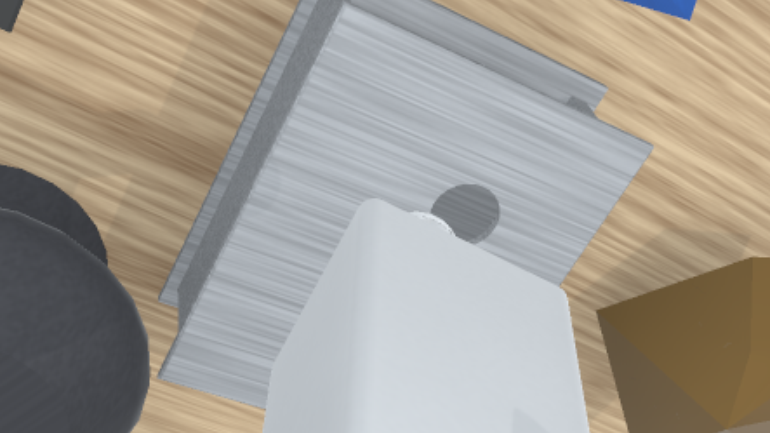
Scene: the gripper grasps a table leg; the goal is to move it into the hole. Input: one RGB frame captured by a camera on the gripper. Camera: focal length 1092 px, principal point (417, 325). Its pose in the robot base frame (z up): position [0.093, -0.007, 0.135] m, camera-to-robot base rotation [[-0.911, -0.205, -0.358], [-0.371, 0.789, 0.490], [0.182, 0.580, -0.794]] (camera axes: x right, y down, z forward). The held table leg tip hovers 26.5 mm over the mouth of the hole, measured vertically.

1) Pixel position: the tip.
(417, 249)
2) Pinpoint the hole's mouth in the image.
(464, 216)
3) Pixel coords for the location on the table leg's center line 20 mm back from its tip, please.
(417, 331)
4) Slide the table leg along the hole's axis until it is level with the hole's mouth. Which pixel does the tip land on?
(381, 147)
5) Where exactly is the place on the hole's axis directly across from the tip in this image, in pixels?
(510, 321)
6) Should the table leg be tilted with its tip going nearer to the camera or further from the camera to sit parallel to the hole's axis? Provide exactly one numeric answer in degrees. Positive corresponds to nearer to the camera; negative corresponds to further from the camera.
11
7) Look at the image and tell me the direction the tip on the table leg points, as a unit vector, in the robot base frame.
[-0.22, 0.06, -0.97]
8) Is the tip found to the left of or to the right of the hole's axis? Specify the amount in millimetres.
7.3 mm left
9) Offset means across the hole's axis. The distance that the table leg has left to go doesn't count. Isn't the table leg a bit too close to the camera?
Yes
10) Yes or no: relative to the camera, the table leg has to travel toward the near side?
No
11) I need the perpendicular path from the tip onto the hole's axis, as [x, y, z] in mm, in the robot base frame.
[-15.6, 6.7, 0.0]
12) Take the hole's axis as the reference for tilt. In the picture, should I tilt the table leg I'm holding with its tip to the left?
Yes
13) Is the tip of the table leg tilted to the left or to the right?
The tip is tilted to the right.
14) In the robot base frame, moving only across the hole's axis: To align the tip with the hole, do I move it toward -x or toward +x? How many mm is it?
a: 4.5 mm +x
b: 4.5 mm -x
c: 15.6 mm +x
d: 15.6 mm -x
d
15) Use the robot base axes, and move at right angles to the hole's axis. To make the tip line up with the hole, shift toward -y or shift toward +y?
+y
